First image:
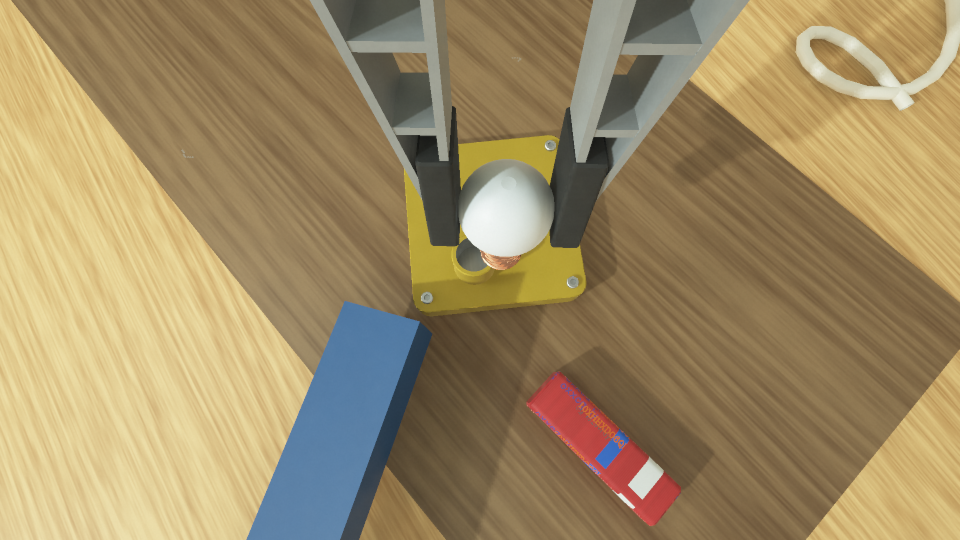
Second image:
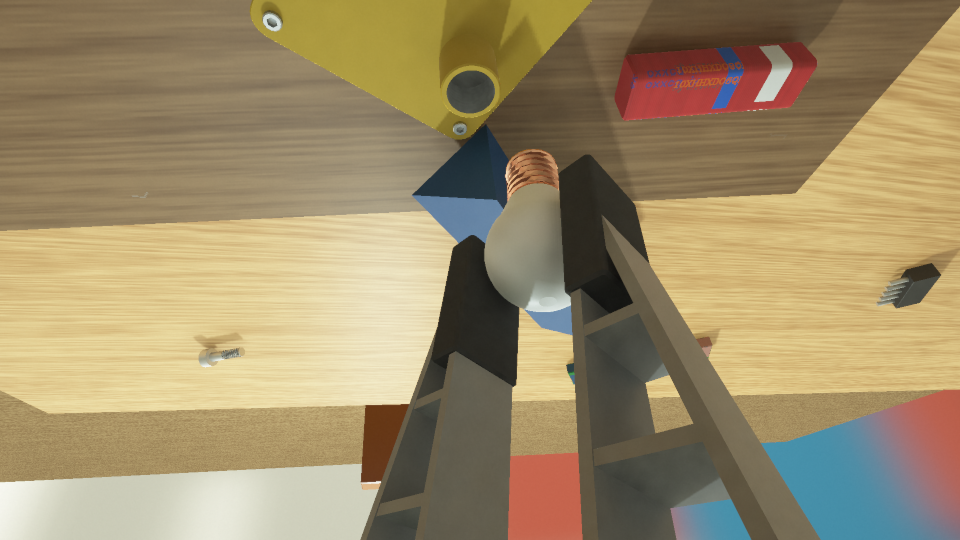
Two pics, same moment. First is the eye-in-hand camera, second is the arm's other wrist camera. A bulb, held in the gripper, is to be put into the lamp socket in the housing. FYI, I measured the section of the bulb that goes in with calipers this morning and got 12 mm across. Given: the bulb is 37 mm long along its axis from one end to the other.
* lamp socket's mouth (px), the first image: x=473, y=253
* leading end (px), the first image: x=501, y=251
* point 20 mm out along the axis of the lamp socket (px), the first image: x=472, y=236
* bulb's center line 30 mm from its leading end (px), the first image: x=506, y=199
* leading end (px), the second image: x=530, y=168
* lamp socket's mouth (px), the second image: x=470, y=92
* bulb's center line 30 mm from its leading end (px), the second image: x=544, y=271
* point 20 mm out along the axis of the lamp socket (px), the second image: x=476, y=142
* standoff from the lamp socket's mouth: 30 mm
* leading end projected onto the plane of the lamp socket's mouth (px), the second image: x=514, y=89
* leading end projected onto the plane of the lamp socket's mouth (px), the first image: x=497, y=276
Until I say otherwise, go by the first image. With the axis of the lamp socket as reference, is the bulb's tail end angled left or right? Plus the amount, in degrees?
right, 0.2°
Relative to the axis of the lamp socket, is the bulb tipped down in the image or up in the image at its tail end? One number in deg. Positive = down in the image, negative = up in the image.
-5.9
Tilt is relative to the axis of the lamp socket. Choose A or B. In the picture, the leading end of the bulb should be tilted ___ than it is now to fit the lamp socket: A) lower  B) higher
B
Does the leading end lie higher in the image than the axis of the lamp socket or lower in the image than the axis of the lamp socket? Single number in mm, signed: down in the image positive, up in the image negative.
+8
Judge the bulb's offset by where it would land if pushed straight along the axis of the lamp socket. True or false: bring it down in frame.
False
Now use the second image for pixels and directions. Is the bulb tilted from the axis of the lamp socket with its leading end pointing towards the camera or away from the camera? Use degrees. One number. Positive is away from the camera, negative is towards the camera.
+4.9
